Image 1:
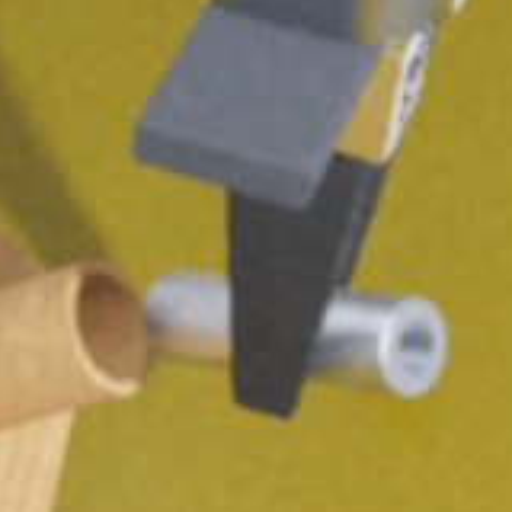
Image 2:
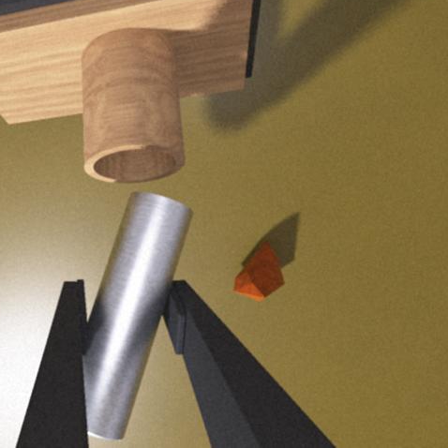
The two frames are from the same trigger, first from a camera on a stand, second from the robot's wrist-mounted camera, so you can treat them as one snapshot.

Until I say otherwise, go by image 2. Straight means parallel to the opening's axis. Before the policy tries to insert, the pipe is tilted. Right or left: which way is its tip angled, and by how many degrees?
Right, 21 degrees
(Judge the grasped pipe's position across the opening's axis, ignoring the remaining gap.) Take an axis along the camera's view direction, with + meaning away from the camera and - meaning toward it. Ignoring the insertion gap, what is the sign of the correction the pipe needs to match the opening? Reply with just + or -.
-
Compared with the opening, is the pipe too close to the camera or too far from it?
Too far
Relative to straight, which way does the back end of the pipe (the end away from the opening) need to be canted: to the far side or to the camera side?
Camera side
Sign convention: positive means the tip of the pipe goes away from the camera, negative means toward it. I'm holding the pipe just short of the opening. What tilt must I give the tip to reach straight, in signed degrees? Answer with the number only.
5
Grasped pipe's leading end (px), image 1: [175, 316]
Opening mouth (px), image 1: [110, 327]
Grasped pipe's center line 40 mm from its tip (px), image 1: [365, 341]
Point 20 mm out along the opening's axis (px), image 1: [212, 295]
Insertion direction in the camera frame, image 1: [-0.81, 0.17, 0.56]
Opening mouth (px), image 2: [134, 165]
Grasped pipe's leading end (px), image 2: [161, 203]
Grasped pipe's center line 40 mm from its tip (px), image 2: [104, 379]
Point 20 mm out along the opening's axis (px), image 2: [139, 255]
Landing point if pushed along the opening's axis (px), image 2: [159, 174]
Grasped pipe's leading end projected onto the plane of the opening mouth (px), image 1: [140, 327]
